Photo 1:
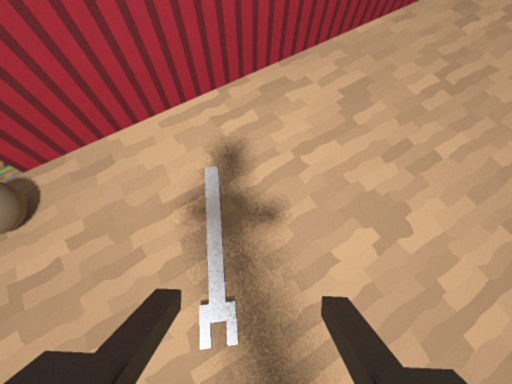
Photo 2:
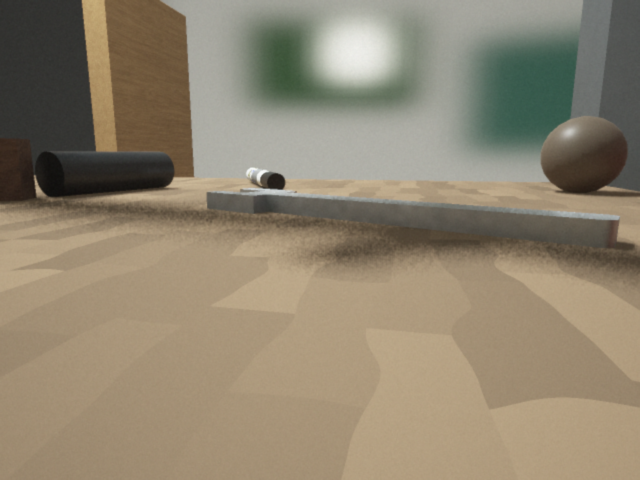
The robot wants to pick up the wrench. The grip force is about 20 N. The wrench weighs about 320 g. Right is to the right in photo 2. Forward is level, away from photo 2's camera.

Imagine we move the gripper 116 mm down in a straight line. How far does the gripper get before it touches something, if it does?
All the way
